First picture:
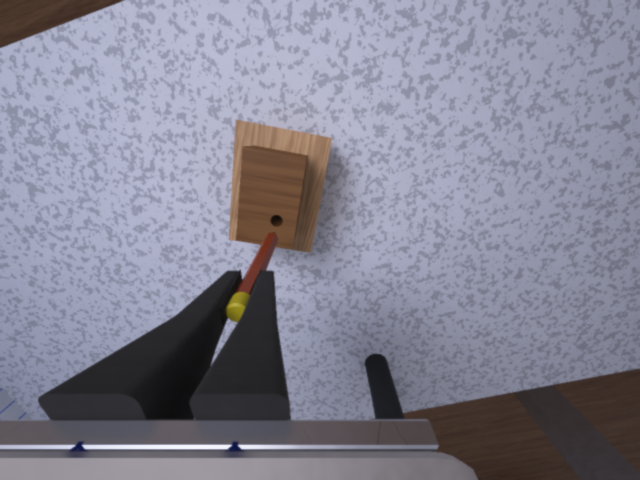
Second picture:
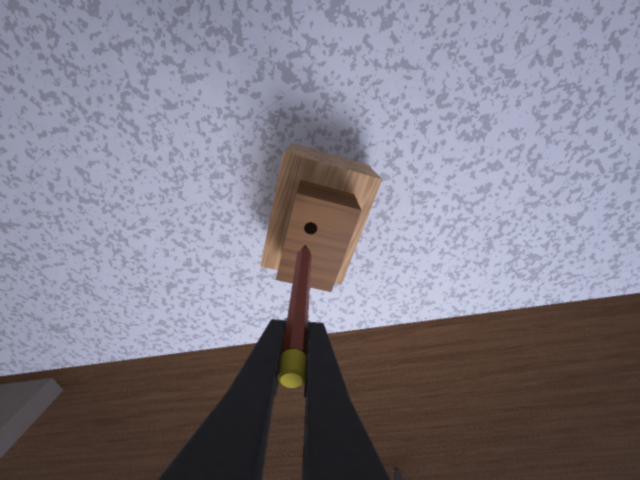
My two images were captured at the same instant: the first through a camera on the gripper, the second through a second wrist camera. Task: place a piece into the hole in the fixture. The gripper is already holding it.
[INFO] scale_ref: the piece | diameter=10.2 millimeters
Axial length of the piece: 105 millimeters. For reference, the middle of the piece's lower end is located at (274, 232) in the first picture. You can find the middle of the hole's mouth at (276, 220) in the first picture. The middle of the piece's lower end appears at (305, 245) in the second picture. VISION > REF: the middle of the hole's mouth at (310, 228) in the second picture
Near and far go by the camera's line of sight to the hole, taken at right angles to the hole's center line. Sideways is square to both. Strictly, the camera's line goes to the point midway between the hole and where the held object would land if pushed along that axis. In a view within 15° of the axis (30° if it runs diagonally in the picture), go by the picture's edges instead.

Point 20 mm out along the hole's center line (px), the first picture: (273, 227)
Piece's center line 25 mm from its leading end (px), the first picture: (269, 244)
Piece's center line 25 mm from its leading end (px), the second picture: (303, 263)
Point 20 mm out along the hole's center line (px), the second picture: (309, 238)
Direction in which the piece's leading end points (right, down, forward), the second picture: [0.01, -0.44, 0.90]
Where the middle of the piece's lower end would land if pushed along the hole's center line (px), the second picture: (307, 227)
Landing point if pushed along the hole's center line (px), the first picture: (279, 221)

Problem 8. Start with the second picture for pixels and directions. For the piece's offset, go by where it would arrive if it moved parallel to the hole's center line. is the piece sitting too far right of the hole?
no

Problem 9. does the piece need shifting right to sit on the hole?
yes
